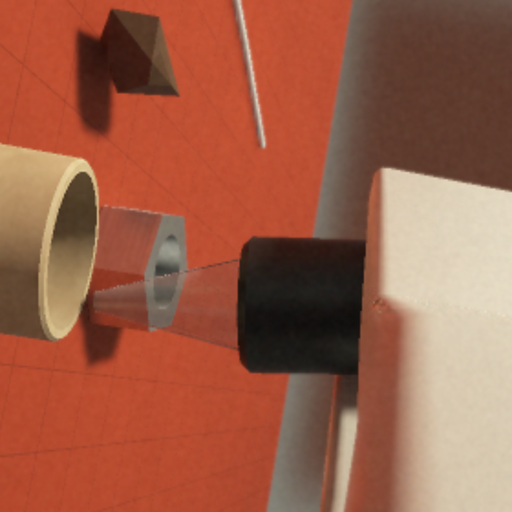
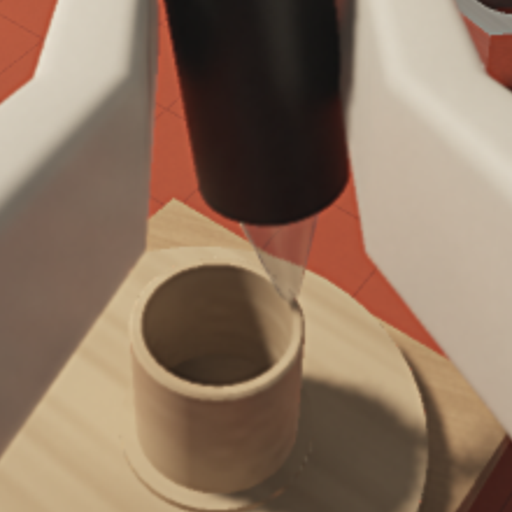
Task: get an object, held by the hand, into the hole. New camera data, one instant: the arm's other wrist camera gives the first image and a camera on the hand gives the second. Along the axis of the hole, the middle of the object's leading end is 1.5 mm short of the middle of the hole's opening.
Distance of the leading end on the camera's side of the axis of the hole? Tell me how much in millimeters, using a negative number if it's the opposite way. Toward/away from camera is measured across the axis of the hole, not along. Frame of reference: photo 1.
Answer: -7.3
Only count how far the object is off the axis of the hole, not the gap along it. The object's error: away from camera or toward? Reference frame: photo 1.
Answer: Away from the camera.
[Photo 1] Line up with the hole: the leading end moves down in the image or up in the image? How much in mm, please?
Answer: 5.3 mm up
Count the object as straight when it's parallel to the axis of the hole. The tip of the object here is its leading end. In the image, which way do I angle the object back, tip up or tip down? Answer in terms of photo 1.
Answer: Tip up
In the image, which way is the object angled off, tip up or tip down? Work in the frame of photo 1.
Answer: Tip down
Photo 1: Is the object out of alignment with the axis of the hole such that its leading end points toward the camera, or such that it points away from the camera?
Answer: away
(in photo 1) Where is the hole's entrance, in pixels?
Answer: (73, 251)
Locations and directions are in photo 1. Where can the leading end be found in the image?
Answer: (95, 301)
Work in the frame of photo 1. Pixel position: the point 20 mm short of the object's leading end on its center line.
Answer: (263, 305)
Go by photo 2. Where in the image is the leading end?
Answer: (289, 293)
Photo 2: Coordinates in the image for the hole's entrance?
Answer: (217, 321)
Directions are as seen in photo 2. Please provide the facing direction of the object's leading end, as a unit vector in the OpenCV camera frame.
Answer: [0.13, 0.84, 0.52]
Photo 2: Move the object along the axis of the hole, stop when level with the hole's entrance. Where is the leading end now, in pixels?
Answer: (288, 302)
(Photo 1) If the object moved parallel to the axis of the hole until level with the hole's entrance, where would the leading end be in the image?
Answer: (82, 299)
